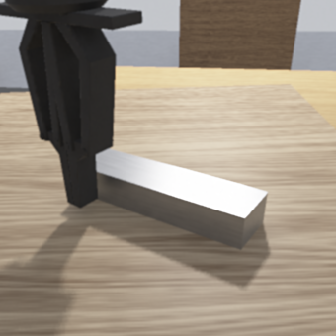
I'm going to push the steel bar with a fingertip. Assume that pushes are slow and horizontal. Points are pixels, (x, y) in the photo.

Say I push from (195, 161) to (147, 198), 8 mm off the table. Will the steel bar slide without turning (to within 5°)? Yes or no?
No
